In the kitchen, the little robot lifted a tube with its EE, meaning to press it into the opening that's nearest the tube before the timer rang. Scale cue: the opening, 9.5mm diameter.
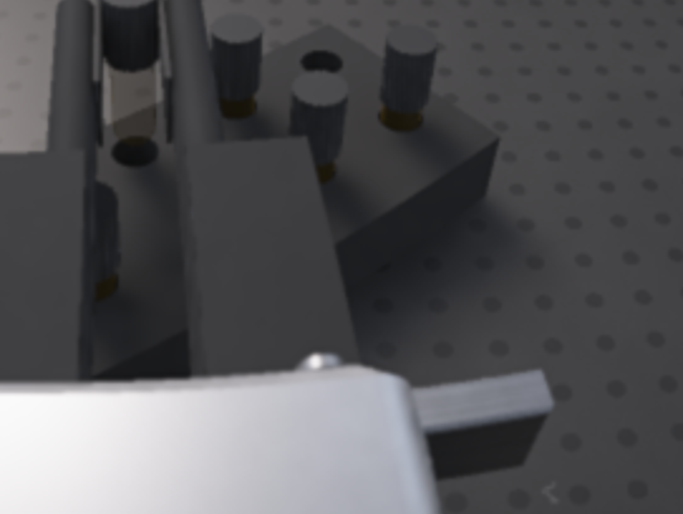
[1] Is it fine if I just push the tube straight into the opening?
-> Yes. It's lined up and straight, so push it straight in.
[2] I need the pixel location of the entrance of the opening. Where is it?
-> (135, 151)
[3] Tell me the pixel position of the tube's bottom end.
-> (134, 140)
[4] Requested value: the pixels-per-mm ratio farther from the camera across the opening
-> 3.3
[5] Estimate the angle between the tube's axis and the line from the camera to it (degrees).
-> 49
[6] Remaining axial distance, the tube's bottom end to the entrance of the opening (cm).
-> 0.29 cm
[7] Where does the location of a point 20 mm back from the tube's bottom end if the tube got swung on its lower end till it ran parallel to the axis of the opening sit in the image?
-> (131, 56)
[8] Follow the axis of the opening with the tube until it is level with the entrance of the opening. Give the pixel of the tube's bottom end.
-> (135, 151)
